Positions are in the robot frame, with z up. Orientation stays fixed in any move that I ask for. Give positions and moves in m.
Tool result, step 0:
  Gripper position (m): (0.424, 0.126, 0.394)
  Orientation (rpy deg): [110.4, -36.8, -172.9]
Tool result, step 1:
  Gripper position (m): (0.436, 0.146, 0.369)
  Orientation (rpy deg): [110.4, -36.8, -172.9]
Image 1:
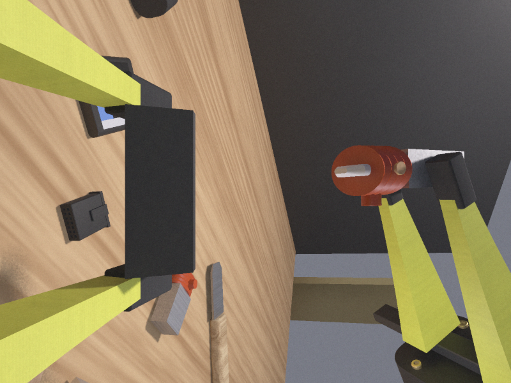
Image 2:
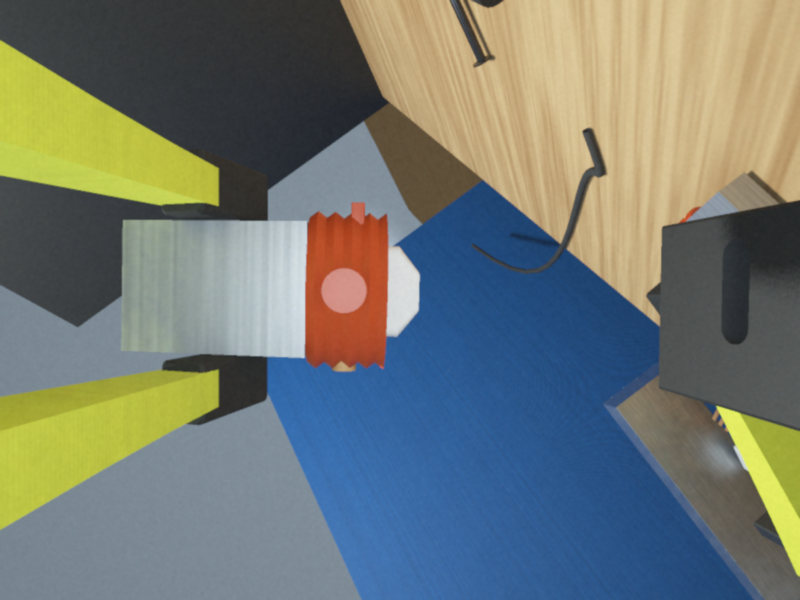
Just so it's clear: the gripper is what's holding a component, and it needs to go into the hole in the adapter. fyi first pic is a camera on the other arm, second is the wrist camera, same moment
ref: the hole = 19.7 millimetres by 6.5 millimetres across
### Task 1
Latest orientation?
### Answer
[110.4, -36.8, -172.9]
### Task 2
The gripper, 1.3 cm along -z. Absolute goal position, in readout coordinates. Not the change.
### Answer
(0.436, 0.146, 0.356)
